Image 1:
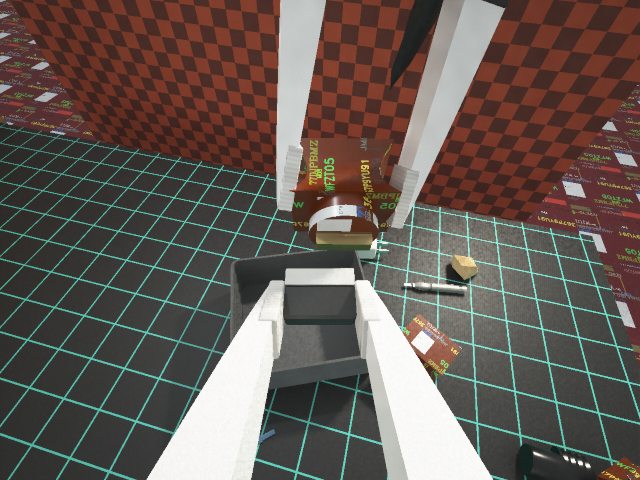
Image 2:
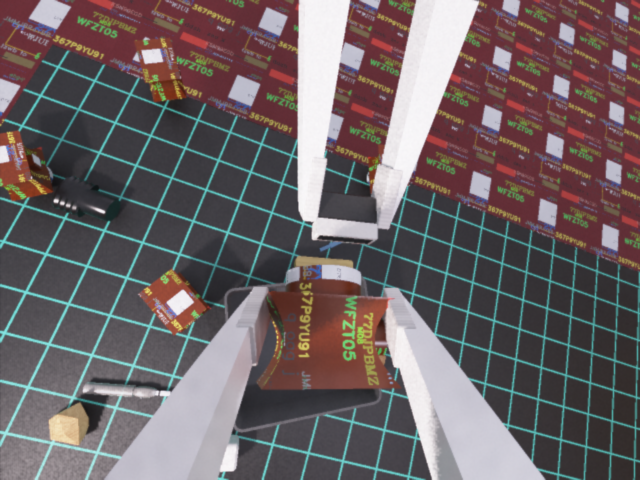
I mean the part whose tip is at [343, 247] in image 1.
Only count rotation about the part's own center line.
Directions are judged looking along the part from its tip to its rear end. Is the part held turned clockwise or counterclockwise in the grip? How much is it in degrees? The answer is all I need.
14.5° counterclockwise
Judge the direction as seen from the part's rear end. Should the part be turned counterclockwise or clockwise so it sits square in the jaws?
counterclockwise
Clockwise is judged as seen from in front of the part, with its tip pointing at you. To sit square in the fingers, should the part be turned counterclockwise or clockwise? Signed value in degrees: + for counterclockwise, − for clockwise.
-14.5
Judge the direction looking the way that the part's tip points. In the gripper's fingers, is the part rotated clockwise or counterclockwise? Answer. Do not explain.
clockwise
